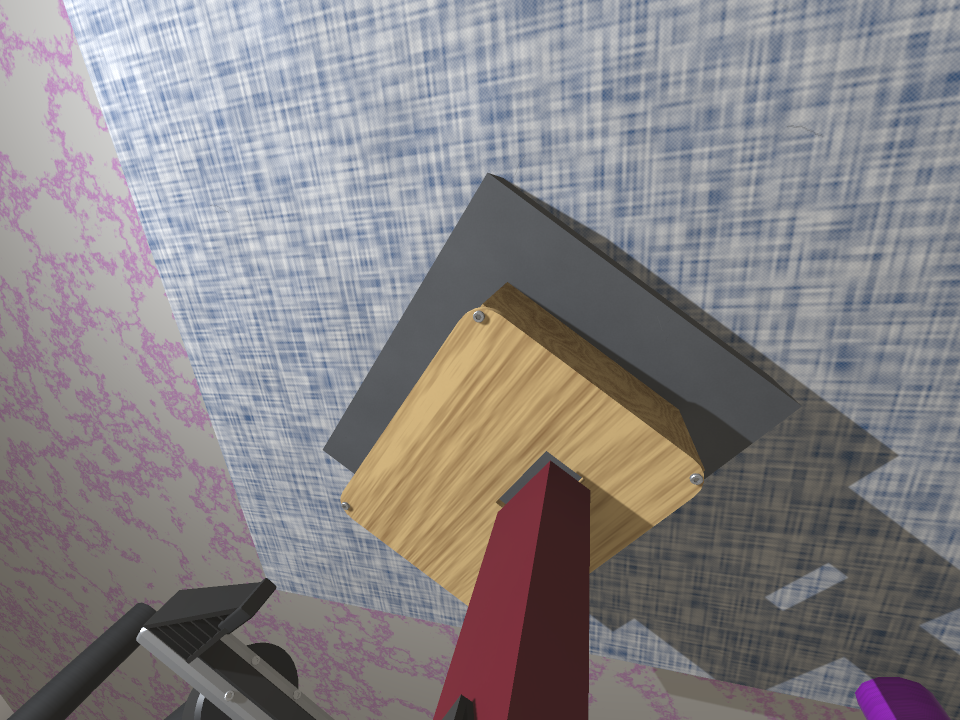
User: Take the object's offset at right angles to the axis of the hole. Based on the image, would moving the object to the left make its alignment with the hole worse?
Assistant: No
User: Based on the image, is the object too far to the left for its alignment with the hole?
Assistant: No
